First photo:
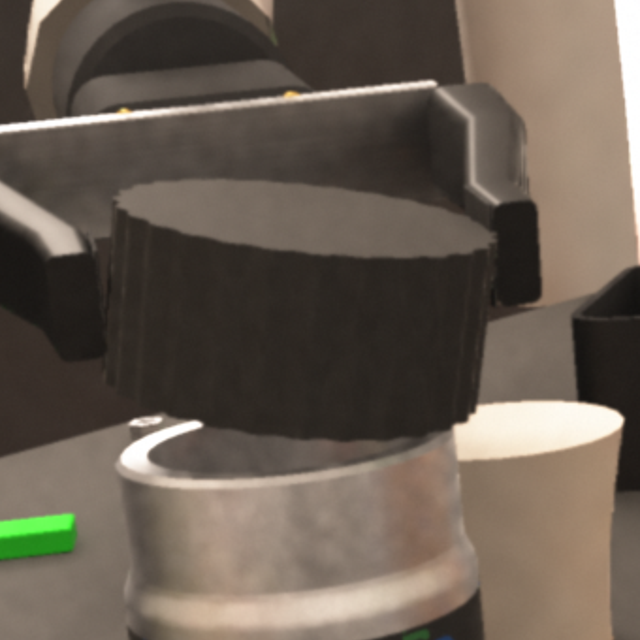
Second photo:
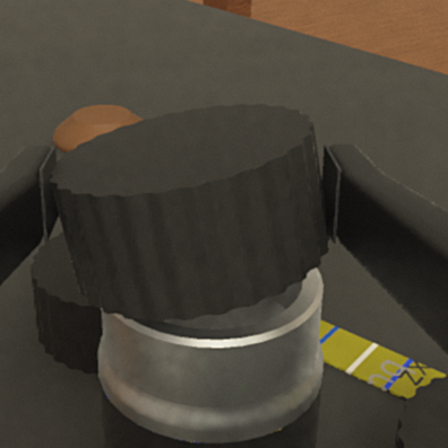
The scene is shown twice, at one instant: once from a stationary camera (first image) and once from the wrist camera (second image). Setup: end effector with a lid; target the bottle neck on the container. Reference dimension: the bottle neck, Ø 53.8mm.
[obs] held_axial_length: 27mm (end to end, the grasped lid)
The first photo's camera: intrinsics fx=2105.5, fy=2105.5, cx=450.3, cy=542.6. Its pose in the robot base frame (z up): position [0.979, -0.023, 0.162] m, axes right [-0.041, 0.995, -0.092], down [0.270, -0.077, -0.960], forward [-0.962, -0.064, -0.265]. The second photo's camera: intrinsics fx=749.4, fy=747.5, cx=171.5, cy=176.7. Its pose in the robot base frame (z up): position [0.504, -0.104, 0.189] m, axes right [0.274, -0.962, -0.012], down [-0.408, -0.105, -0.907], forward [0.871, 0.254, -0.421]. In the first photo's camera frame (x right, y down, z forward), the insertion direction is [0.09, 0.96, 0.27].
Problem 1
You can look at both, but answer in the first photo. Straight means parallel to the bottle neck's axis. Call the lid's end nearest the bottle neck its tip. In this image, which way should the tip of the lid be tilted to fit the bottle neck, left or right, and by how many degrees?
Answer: Right, 11 degrees
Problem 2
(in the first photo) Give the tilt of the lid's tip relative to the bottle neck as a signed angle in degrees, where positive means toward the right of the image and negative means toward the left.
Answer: -11°
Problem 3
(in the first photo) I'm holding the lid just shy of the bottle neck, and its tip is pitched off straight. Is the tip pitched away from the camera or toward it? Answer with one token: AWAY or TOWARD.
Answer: AWAY
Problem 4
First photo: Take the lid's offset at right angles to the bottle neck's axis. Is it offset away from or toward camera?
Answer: Away
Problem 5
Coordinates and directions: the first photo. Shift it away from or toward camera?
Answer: Toward
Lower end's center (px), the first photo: (291, 387)
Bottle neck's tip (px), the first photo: (285, 438)
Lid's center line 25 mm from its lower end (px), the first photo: (305, 231)
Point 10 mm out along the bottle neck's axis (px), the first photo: (278, 376)
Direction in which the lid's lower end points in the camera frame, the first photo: [-0.11, 0.94, 0.32]
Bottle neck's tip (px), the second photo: (210, 274)
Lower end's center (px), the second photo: (201, 253)
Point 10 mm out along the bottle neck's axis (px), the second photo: (211, 238)
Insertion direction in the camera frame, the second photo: [0.01, 0.91, 0.42]
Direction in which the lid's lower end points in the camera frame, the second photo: [0.20, 0.93, 0.32]
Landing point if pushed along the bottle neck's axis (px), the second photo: (201, 280)
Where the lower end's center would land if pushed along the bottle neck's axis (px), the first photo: (296, 433)
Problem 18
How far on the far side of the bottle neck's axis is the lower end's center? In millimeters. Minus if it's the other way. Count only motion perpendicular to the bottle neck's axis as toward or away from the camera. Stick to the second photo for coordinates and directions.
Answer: -3
